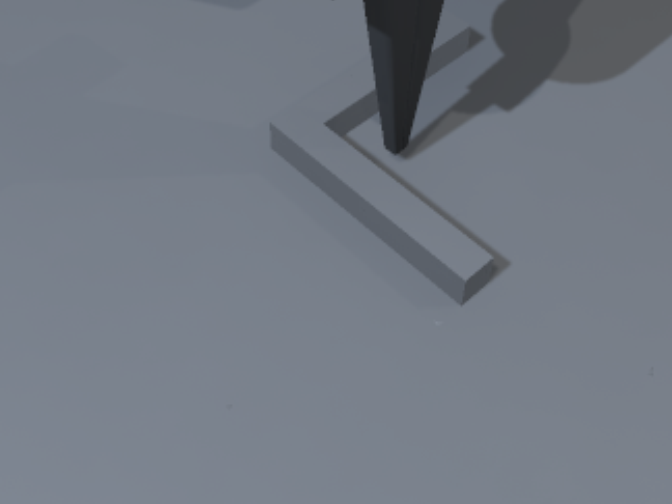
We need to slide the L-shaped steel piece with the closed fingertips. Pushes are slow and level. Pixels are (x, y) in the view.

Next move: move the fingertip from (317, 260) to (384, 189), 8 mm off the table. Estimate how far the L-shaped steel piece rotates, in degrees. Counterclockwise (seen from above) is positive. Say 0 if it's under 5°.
8
